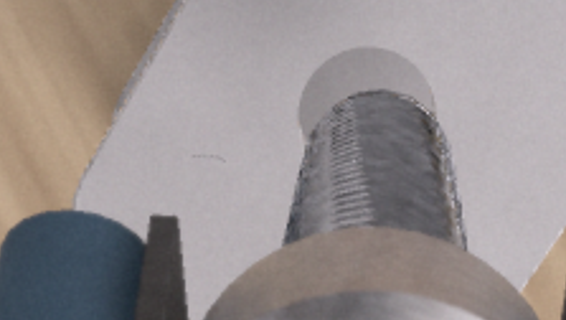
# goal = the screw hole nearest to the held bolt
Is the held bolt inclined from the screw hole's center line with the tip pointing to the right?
yes
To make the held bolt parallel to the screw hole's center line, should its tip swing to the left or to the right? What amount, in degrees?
3 degrees left
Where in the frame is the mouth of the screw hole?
(367, 116)
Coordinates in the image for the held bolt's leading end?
(378, 163)
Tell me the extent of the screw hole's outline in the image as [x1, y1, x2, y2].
[298, 47, 435, 184]
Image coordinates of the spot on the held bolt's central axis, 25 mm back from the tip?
(376, 222)
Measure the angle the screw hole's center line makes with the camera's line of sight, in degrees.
12
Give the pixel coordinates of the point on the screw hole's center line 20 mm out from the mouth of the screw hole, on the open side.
(376, 153)
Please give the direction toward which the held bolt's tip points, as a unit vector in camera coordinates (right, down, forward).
[0.02, -0.35, 0.93]
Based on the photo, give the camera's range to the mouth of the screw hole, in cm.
20.2 cm
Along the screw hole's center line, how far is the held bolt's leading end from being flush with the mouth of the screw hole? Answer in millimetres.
Hard to tell when looking along the axis: about 11 to 32 mm. A look from the side would settle it.
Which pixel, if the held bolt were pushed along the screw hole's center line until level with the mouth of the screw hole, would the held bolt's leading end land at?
(367, 116)
